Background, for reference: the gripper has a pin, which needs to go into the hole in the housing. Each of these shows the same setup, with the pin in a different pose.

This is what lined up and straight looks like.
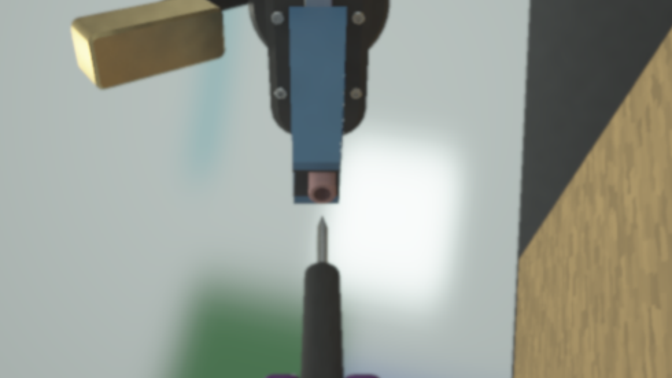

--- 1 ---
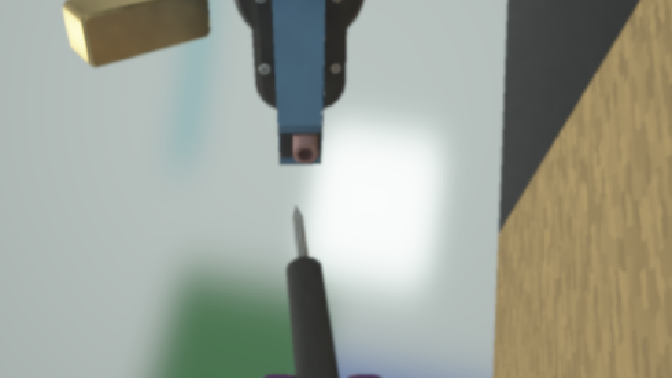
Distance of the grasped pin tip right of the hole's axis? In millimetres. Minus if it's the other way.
-2.7

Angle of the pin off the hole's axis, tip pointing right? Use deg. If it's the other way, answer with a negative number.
-5
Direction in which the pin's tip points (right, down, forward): [-0.13, -0.56, 0.82]

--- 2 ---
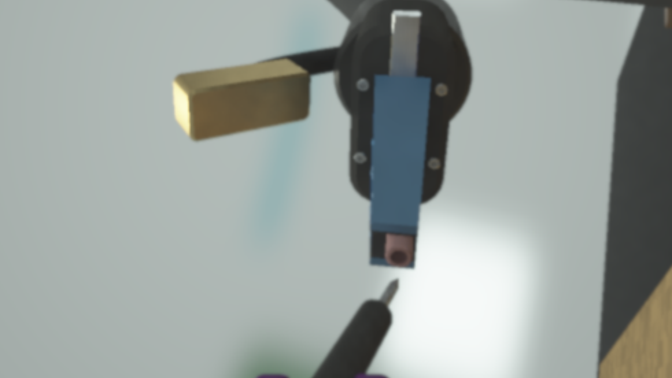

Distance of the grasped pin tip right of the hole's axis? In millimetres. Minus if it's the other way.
0.0

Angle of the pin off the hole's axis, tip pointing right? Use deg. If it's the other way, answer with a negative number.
14
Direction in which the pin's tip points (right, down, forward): [0.38, -0.14, 0.91]

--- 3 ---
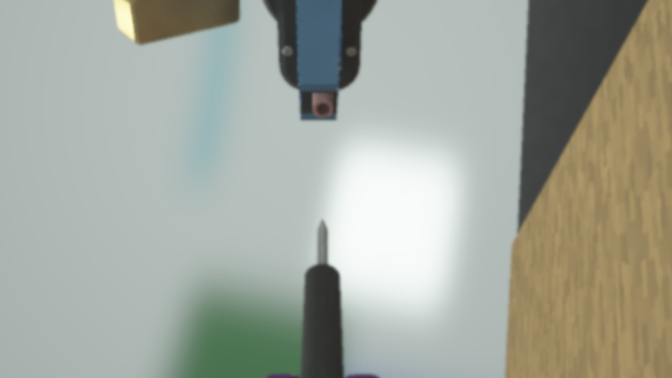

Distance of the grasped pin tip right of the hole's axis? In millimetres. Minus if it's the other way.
-0.1

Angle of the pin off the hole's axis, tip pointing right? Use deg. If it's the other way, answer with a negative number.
0
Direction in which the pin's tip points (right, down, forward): [0.00, -0.47, 0.88]

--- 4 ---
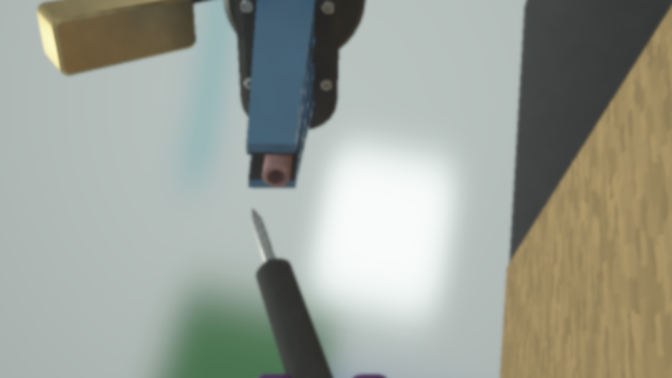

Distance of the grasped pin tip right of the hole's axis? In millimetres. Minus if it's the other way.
-4.9

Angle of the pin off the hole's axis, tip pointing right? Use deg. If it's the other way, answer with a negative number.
-20
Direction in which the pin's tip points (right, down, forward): [-0.33, -0.55, 0.77]

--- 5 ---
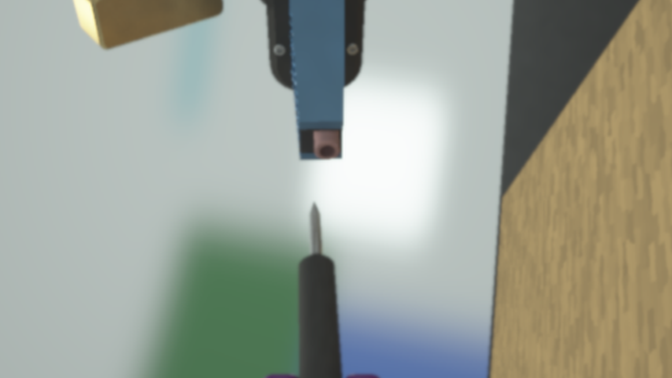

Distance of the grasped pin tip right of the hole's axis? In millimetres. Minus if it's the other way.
-4.1

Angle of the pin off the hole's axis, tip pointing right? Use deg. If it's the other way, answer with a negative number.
-1
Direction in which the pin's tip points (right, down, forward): [-0.04, -0.58, 0.81]

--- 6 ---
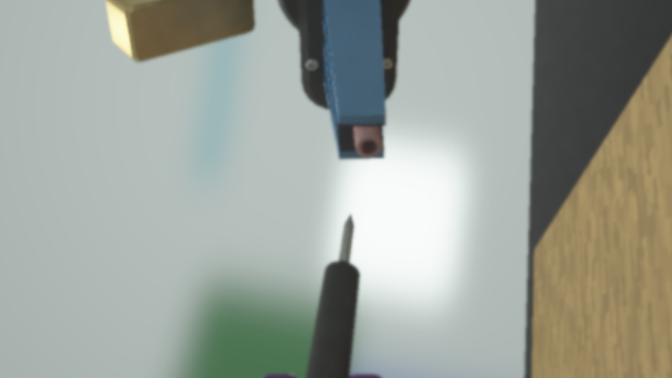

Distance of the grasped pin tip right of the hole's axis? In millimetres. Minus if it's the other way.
-6.5

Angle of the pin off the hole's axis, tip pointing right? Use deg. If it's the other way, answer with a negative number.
8
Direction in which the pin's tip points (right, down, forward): [0.14, -0.51, 0.85]

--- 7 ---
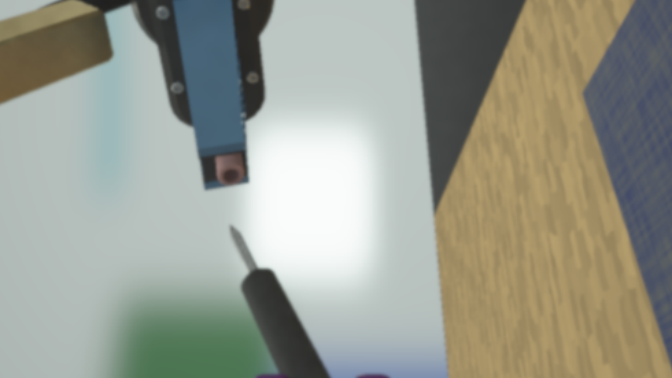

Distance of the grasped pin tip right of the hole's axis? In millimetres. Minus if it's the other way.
-1.8

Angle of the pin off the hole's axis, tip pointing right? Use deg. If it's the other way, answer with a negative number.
-14
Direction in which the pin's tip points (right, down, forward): [-0.44, -0.47, 0.77]
